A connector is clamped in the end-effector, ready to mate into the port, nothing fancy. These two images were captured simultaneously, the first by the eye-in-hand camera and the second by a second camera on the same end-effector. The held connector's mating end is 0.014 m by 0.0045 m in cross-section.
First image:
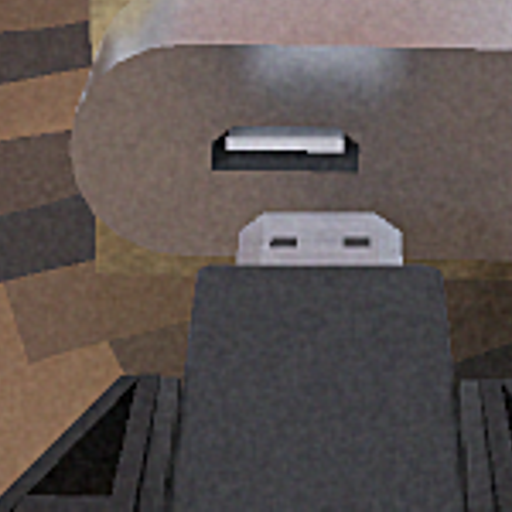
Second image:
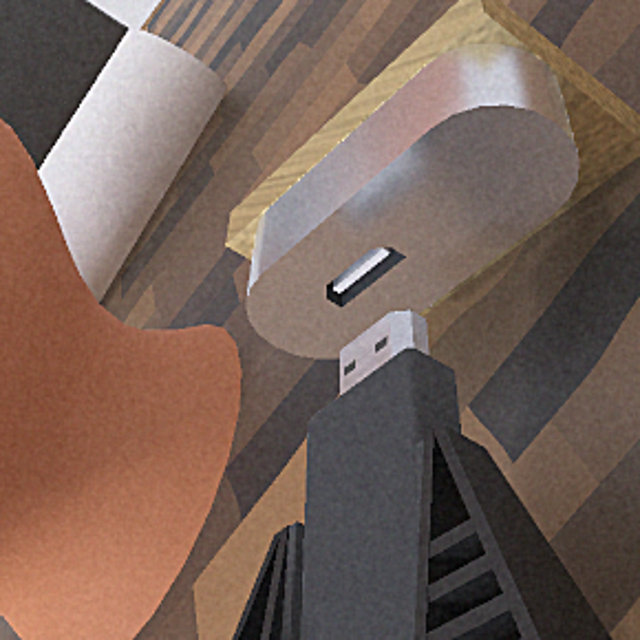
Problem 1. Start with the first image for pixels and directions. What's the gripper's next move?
Shift the connector 3.6 mm left. Then guide it straight in.
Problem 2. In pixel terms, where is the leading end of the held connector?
(320, 234)
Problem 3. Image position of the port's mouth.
(285, 148)
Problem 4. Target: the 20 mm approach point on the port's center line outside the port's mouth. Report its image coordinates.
(275, 278)
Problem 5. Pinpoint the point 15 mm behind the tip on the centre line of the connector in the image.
(318, 353)
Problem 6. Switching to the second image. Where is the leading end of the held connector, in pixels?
(377, 337)
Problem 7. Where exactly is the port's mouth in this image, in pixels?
(360, 275)
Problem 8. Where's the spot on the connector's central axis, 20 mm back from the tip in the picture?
(382, 474)
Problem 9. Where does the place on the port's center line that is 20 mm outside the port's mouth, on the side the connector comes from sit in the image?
(359, 389)
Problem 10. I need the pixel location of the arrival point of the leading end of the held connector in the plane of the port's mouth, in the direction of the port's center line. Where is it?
(377, 262)
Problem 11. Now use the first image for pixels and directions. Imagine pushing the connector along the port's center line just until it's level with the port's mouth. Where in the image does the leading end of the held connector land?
(322, 149)
